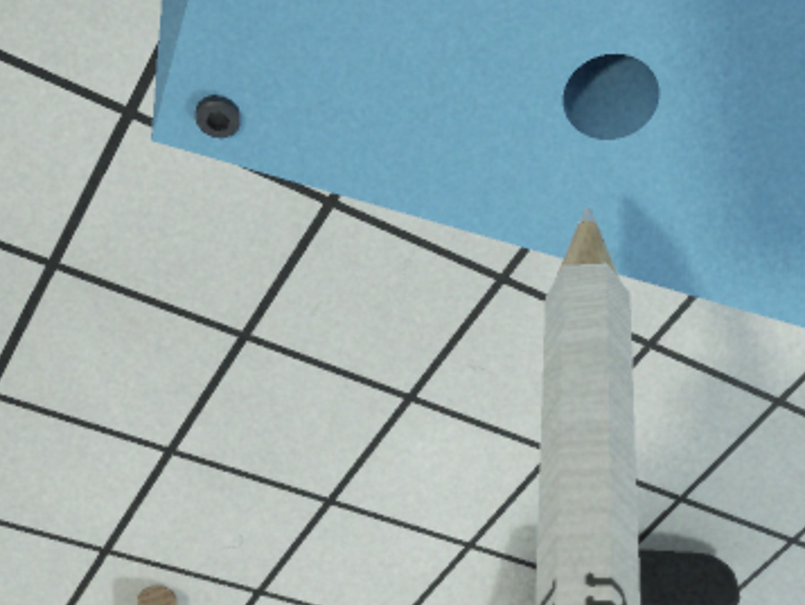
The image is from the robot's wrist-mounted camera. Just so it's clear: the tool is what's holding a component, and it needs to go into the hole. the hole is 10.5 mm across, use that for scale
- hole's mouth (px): (611, 97)
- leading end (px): (587, 211)
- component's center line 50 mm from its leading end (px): (587, 597)
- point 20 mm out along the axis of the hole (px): (641, 216)
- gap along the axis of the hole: 19.4 mm
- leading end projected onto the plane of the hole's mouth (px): (562, 96)
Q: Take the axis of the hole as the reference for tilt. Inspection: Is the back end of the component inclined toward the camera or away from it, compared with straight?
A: The back end is inclined 5° toward the camera.
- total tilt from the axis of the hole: 9°
